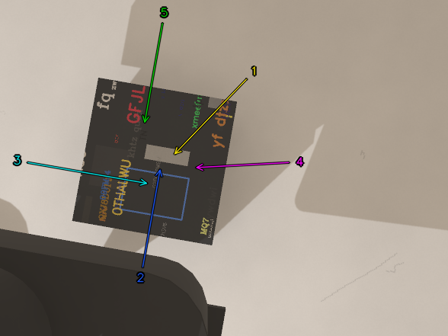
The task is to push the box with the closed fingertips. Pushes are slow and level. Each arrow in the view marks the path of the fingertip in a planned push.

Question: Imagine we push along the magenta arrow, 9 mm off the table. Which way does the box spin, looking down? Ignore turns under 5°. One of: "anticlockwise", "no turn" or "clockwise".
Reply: no turn
